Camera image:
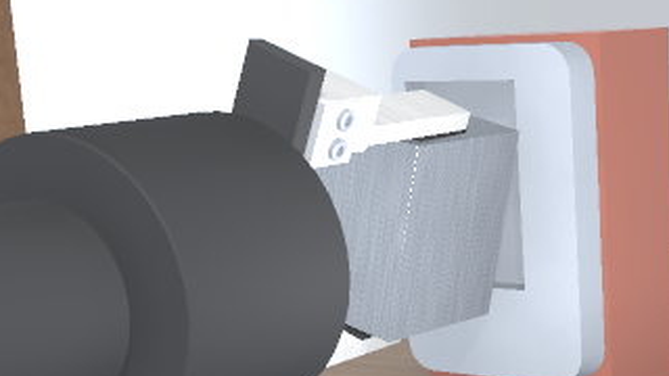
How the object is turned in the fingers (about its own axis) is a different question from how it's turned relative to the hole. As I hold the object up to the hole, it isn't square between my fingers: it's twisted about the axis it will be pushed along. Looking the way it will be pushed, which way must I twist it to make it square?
Clockwise
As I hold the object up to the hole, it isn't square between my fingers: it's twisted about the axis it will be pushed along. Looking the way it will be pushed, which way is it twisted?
Counterclockwise
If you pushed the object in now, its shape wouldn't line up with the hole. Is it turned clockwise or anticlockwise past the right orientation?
It's turned clockwise past it.
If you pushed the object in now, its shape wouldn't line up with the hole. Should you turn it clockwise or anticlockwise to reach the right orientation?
Turn it anticlockwise.
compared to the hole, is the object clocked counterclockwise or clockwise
clockwise
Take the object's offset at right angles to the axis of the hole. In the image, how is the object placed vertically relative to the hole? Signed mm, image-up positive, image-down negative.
-6 mm
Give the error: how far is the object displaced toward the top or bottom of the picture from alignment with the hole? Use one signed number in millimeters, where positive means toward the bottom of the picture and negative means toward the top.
+6 mm
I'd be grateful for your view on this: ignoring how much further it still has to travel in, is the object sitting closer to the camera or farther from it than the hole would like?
farther
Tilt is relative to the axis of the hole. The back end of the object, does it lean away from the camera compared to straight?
No
